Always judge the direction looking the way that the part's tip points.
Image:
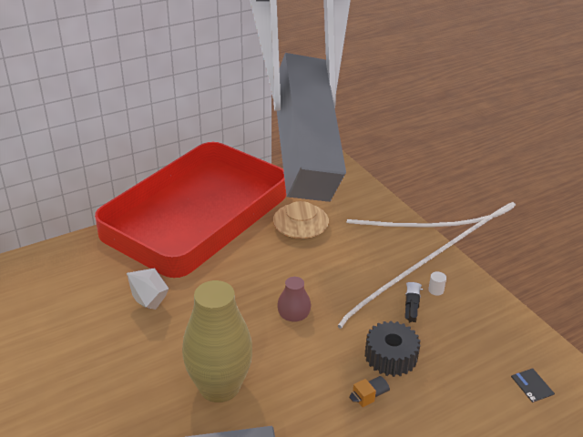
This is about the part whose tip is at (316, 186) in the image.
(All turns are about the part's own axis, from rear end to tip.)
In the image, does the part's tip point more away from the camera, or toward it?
toward
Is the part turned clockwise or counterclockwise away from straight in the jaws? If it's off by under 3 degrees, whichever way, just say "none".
counterclockwise
